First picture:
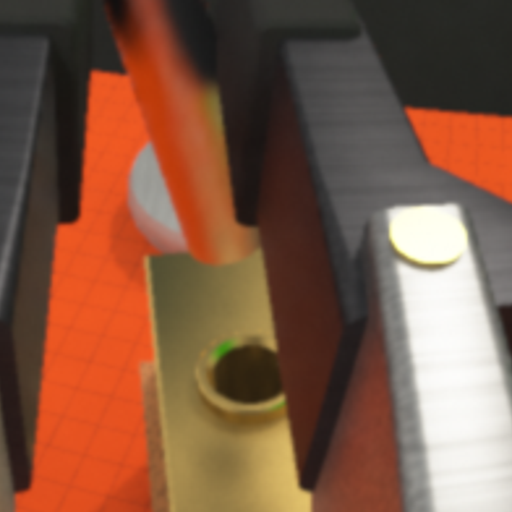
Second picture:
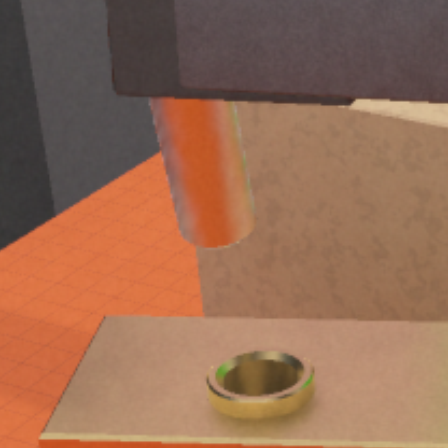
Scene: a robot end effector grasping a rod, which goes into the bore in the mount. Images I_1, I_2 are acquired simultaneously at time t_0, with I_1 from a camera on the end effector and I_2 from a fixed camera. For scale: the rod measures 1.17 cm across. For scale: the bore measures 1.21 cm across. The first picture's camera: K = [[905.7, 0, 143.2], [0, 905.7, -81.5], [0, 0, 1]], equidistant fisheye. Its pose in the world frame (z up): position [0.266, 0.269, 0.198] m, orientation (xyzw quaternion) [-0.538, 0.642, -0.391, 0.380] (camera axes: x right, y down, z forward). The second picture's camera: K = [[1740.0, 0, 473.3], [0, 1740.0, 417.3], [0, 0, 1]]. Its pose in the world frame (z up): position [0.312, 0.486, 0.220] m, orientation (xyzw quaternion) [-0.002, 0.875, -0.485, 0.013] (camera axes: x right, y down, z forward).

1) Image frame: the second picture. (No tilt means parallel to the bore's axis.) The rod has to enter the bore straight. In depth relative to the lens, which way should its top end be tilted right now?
Away from the lens

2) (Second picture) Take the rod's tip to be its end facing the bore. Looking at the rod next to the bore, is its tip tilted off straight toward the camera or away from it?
Its tip is tilted off away from the camera.

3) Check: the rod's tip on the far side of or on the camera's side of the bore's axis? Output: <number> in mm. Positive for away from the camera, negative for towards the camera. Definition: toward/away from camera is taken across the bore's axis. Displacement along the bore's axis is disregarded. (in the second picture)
-2

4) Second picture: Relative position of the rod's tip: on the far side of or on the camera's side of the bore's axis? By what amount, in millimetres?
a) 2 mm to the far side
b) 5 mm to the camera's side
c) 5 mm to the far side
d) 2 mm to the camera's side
d

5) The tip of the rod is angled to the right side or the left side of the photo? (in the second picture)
It is angled to the right side.
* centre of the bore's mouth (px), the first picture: x=250, y=369
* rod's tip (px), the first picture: x=228, y=241
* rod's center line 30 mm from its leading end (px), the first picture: x=176, y=70
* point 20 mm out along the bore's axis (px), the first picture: x=252, y=285
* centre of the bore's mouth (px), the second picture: x=260, y=372
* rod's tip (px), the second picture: x=219, y=230
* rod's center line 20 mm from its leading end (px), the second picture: x=195, y=118
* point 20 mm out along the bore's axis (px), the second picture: x=248, y=260
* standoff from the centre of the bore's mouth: 26 mm
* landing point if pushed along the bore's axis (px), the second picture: x=235, y=381
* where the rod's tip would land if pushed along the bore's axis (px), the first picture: x=230, y=355

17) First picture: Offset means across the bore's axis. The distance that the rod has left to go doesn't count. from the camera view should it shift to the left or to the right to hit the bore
to the right

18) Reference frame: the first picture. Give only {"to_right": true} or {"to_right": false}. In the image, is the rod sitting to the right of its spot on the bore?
{"to_right": false}
